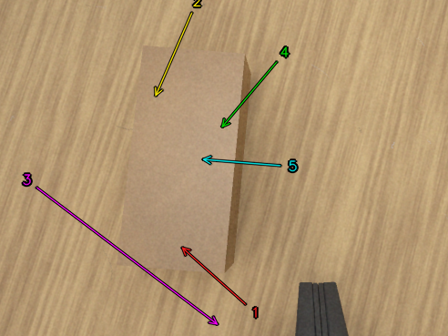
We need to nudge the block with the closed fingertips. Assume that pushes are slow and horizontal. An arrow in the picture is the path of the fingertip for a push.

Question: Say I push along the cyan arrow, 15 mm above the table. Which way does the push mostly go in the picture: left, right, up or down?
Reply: left

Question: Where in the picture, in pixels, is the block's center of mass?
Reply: [190, 159]

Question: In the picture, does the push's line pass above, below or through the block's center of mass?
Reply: Through it

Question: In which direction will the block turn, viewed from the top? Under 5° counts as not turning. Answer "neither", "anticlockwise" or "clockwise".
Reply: neither
